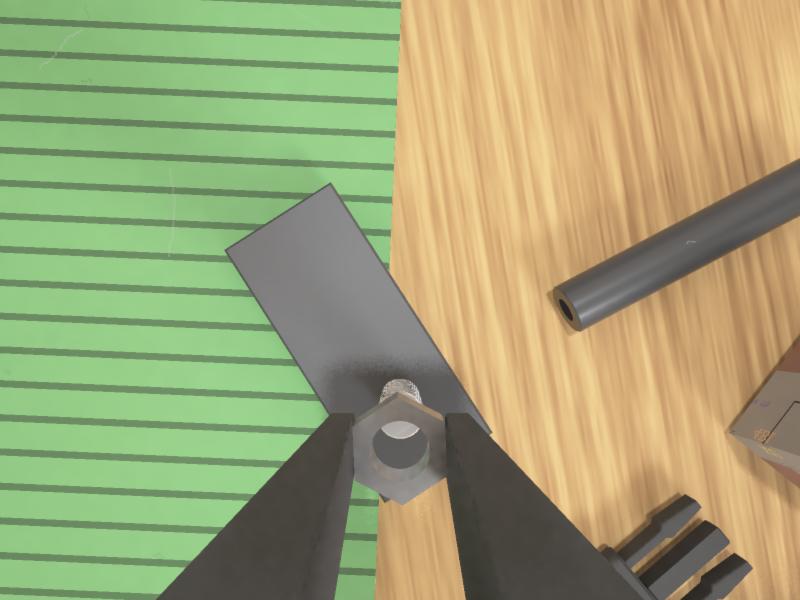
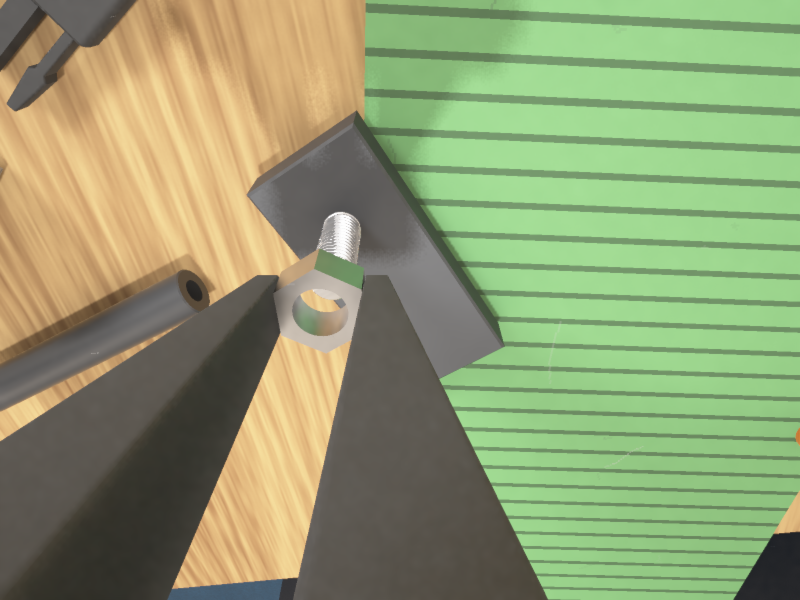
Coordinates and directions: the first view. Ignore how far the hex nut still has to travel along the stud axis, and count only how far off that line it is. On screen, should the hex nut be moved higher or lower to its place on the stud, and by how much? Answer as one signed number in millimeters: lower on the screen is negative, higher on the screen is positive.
+4.0 mm
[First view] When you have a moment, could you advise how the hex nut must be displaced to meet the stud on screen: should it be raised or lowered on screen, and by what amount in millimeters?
Raised, 4.0 mm
